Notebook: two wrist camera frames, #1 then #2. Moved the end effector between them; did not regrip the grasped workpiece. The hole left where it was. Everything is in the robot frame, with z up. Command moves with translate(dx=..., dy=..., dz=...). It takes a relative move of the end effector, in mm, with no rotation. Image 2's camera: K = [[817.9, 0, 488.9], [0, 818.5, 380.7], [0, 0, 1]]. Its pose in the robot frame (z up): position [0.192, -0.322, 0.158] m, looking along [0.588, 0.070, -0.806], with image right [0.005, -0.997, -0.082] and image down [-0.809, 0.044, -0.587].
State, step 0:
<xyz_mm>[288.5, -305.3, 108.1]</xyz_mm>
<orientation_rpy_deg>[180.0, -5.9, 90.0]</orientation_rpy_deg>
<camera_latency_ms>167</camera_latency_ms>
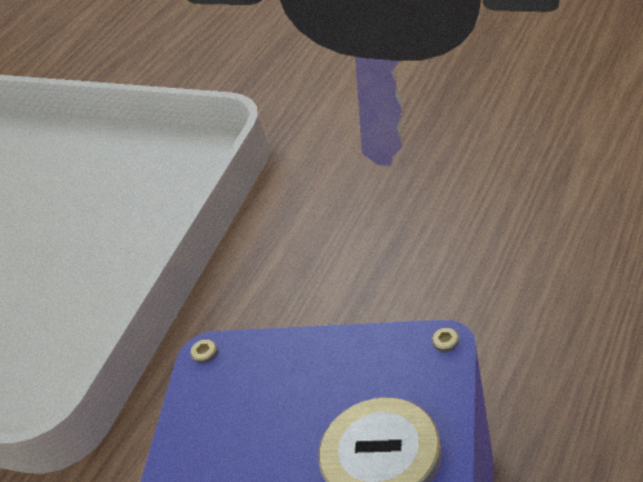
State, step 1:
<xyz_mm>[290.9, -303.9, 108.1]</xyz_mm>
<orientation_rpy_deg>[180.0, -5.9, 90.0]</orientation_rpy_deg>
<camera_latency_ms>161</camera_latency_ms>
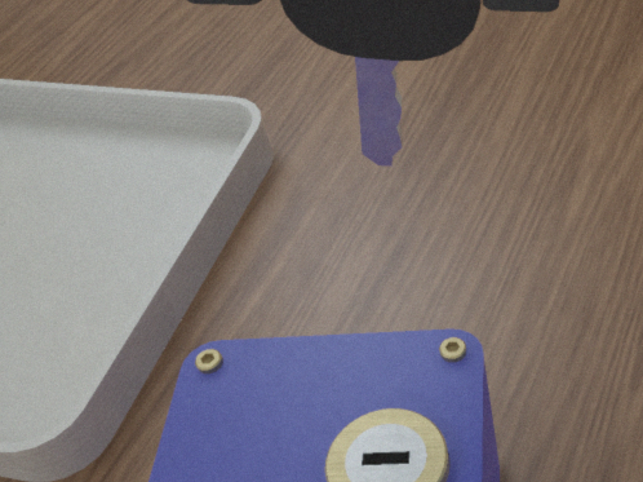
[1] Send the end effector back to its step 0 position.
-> translate(dx=-2.4, dy=-1.4, dz=0.0)
